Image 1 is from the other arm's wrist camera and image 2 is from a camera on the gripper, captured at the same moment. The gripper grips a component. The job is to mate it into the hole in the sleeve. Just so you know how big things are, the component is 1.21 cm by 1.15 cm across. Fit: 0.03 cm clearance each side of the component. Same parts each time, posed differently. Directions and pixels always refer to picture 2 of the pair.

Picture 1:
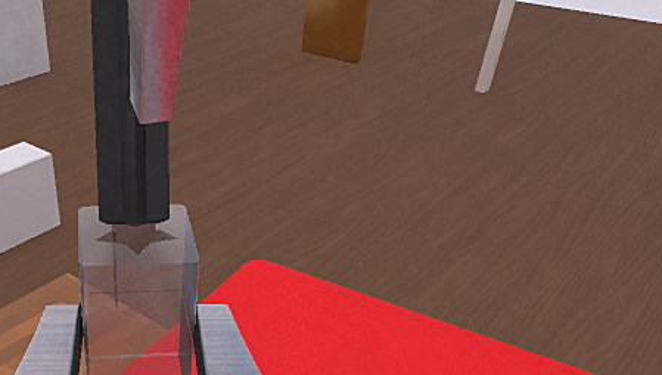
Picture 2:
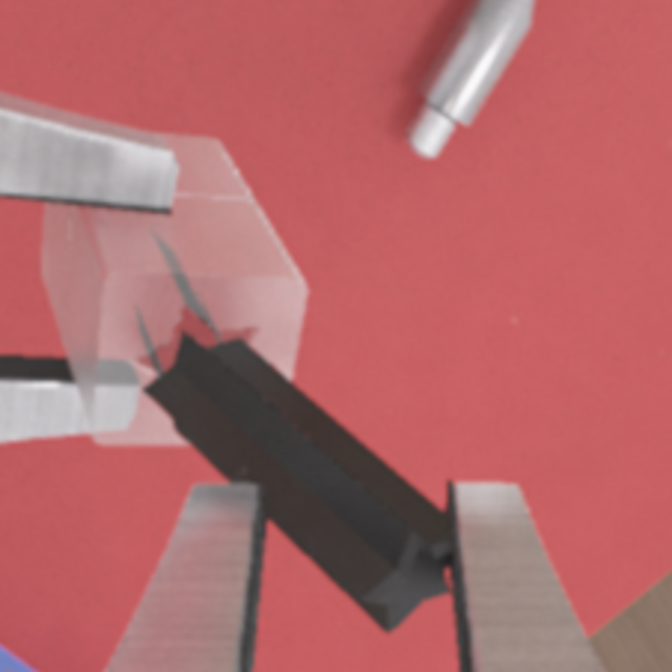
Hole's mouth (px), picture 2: (198, 363)
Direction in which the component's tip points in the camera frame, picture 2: [-0.64, -0.57, 0.52]

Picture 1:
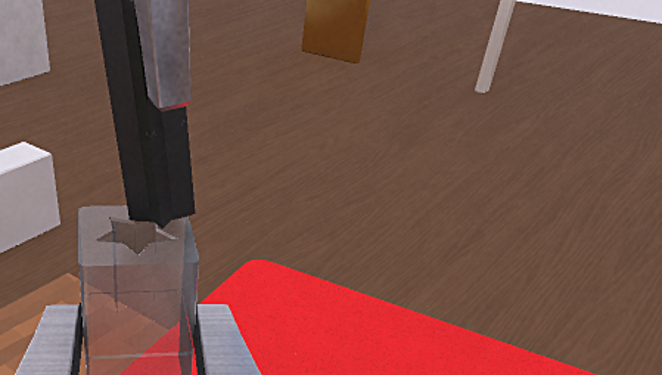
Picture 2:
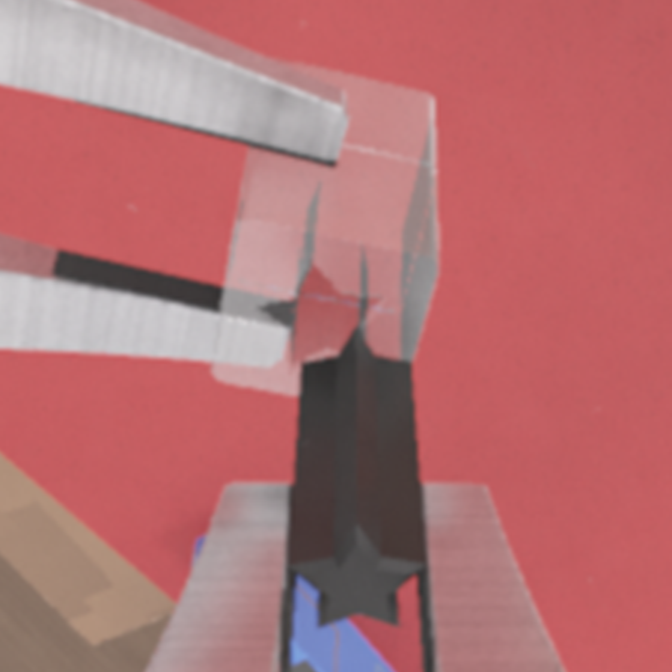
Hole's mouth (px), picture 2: (322, 321)
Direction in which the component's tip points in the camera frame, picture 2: [-0.05, -0.60, 0.80]

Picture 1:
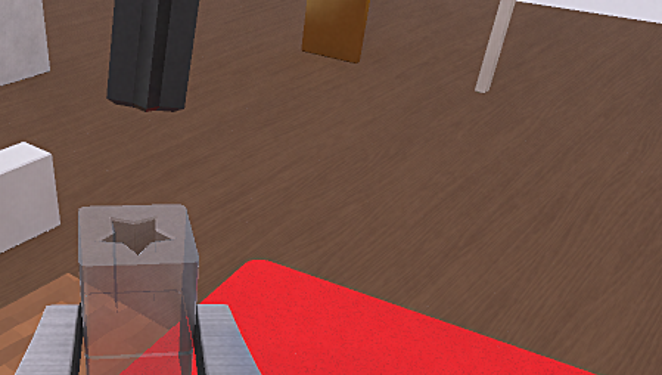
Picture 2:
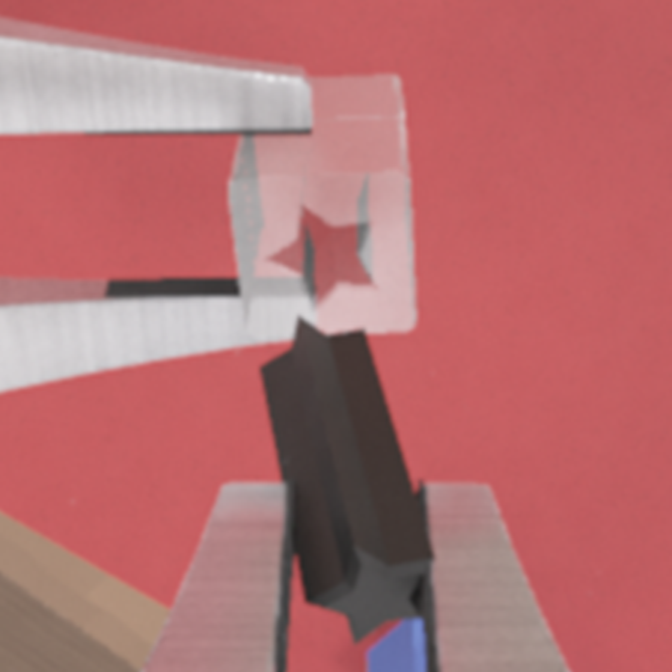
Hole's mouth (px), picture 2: (325, 258)
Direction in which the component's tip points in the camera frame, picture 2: [-0.20, -0.67, 0.71]
